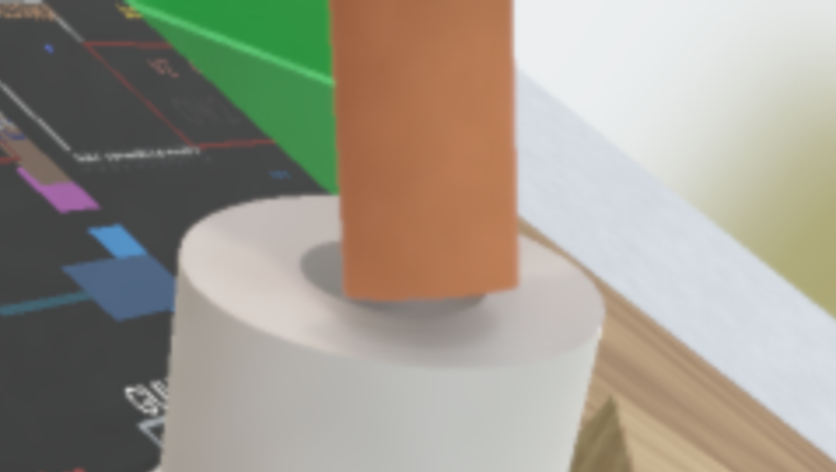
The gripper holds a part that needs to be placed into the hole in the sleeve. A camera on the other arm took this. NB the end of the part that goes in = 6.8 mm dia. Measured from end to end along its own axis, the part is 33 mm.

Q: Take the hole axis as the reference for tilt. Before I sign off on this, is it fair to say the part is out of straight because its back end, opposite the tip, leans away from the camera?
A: Yes

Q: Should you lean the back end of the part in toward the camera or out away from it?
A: toward

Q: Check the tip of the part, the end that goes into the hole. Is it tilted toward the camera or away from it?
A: Toward the camera

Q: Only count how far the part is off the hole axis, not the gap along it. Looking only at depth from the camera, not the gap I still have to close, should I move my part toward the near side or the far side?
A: Toward the far side.

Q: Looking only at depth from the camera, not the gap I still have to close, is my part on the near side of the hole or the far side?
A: It's on the near side.

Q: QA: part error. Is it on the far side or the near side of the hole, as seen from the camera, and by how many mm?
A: Near side, 4 mm

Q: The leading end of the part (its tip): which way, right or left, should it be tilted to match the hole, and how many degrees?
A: Left, 12°

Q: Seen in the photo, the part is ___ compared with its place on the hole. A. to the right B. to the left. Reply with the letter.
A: A

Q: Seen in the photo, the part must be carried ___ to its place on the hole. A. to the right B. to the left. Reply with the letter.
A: B
